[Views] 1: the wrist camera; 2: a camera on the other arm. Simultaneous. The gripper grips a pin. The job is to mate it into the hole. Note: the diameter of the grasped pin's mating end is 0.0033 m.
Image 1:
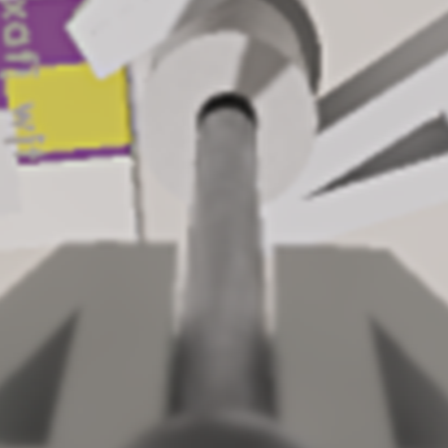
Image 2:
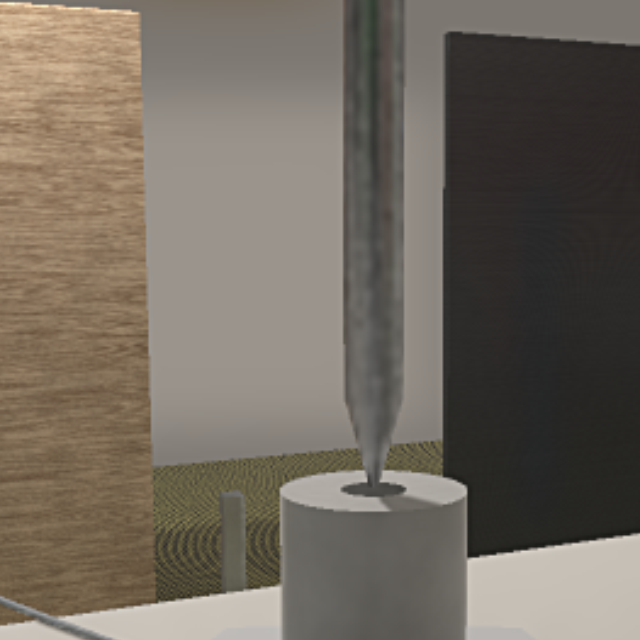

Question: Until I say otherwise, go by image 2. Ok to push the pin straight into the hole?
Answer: Yes. It's lined up and straight, so push it straight in.
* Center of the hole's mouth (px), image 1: [227, 123]
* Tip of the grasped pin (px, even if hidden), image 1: [227, 123]
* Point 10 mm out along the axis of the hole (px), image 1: [226, 155]
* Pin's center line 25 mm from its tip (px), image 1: [225, 219]
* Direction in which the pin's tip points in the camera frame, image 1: [0.01, 0.03, 1.00]
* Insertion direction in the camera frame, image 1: [0.01, 0.03, 1.00]
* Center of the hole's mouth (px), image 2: [373, 489]
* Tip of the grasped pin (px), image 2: [373, 486]
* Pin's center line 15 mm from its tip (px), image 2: [373, 218]
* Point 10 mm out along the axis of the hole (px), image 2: [373, 311]
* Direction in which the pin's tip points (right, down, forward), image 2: [0.00, 1.00, 0.08]
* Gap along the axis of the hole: 0 mm
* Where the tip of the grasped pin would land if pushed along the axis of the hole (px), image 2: [373, 489]
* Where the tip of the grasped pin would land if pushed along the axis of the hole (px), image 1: [227, 123]
